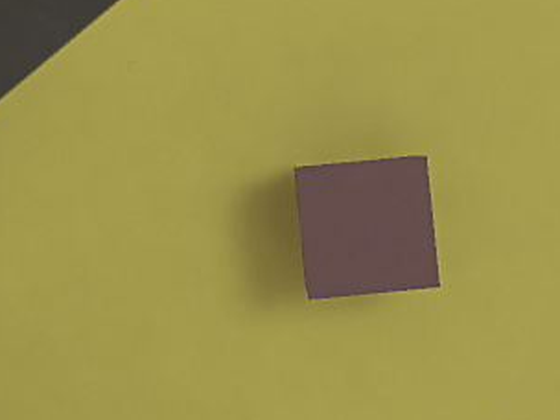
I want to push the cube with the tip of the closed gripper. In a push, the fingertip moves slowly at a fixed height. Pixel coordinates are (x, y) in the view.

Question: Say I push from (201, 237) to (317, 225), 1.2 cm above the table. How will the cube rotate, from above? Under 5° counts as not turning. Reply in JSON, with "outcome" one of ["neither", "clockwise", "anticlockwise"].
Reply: {"outcome": "neither"}
